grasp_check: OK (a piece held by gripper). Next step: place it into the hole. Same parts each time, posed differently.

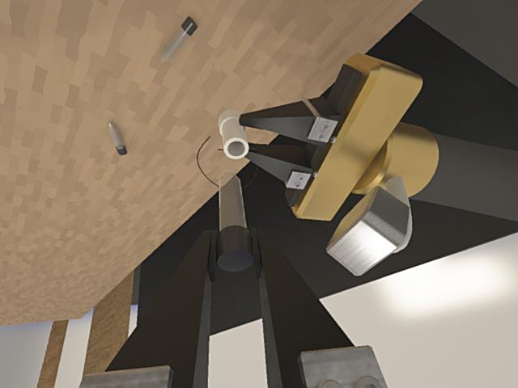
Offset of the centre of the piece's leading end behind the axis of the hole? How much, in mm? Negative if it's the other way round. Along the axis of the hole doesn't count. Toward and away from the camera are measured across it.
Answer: -2.7
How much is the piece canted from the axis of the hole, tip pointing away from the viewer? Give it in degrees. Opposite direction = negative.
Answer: 4
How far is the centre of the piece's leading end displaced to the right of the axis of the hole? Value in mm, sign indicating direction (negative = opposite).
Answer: -7.2
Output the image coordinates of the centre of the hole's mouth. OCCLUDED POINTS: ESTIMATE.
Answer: (236, 148)
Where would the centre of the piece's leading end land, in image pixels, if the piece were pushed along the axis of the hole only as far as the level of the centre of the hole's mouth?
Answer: (225, 147)
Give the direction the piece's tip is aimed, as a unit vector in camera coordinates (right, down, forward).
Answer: [-0.14, -0.62, 0.77]

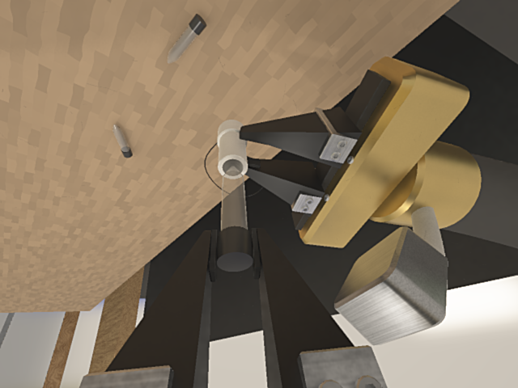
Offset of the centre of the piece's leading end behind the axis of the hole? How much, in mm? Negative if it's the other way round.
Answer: 0.0
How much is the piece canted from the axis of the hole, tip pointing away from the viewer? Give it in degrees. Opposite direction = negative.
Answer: 0
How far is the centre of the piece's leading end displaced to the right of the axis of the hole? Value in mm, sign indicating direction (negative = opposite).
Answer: 0.0
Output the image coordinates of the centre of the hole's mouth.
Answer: (232, 167)
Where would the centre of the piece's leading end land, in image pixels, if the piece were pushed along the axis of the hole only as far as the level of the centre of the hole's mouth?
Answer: (232, 167)
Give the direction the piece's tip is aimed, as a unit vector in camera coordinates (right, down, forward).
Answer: [-0.10, -0.67, 0.73]

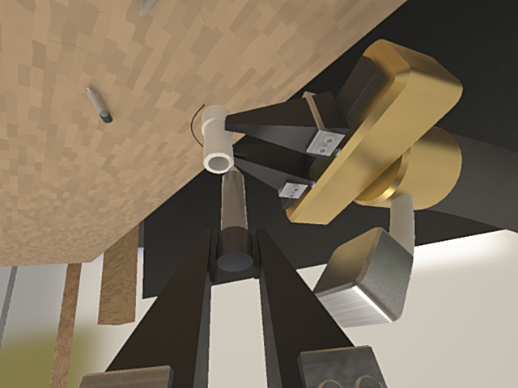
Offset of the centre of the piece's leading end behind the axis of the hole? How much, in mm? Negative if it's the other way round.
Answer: 1.8
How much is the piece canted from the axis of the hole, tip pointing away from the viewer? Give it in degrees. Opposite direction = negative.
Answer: 12
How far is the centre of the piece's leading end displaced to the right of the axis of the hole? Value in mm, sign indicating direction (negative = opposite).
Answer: 8.1
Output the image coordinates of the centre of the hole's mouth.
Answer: (218, 163)
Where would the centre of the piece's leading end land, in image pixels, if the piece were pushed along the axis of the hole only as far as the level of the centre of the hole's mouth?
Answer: (232, 165)
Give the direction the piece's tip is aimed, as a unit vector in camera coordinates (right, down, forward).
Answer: [-0.10, -0.67, 0.73]

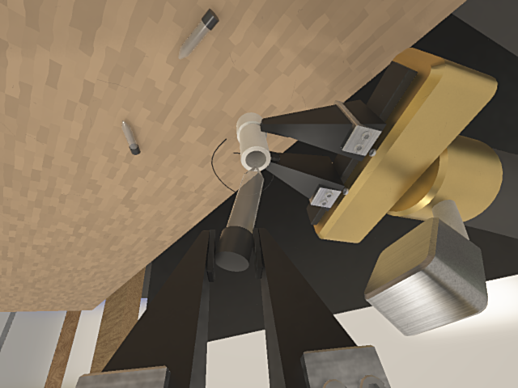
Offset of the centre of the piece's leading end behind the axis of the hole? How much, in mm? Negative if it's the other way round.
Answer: 4.2
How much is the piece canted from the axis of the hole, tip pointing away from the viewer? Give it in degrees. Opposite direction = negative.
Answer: 2
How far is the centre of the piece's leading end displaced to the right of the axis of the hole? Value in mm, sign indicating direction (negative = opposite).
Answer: -0.7
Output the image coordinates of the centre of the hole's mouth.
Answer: (255, 159)
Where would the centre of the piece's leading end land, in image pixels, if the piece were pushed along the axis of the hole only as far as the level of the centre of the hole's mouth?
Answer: (255, 165)
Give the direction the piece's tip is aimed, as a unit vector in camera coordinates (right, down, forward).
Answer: [0.15, -0.67, 0.73]

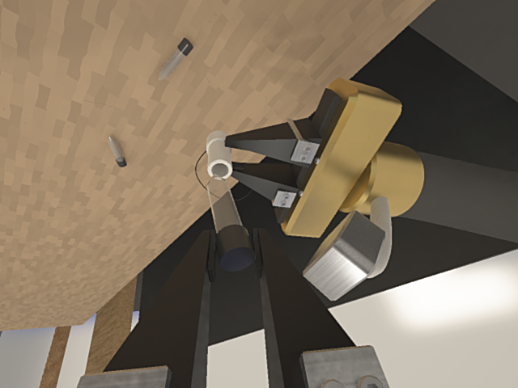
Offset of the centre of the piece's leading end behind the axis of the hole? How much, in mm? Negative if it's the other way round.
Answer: -13.6
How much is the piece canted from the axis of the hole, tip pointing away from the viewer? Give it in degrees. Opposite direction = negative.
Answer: 5
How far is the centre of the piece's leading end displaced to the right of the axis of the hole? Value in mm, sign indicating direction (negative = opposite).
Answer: -3.5
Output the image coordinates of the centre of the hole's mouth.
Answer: (220, 170)
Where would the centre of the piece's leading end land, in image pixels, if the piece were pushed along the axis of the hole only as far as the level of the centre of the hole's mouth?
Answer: (214, 154)
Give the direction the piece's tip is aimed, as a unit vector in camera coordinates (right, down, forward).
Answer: [-0.29, -0.58, 0.76]

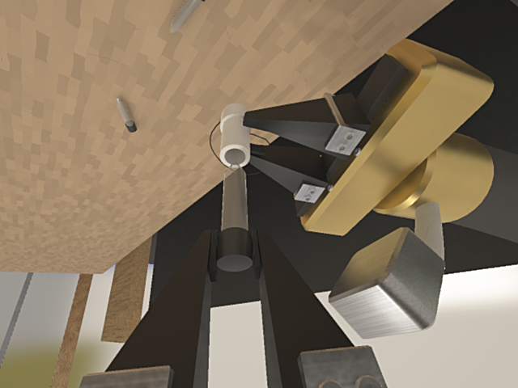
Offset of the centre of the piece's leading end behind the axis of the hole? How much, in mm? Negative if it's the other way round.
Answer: 2.9
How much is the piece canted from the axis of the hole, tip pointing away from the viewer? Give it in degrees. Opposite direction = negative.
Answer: 3
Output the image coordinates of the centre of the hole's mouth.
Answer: (235, 157)
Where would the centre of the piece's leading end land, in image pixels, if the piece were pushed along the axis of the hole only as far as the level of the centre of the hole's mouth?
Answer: (235, 160)
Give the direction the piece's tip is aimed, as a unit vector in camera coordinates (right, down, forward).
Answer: [-0.07, -0.72, 0.69]

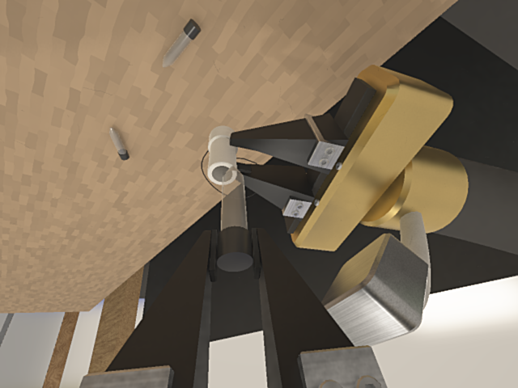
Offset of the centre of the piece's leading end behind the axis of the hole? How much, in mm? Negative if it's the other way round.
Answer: -4.9
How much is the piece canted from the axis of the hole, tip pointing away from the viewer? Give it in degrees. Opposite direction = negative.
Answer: 0
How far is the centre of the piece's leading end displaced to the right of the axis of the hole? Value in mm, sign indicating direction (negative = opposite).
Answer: 6.3
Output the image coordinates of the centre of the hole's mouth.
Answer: (222, 174)
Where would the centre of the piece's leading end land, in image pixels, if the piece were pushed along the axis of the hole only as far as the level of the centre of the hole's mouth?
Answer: (232, 167)
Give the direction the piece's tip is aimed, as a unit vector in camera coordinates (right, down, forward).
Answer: [-0.10, -0.67, 0.73]
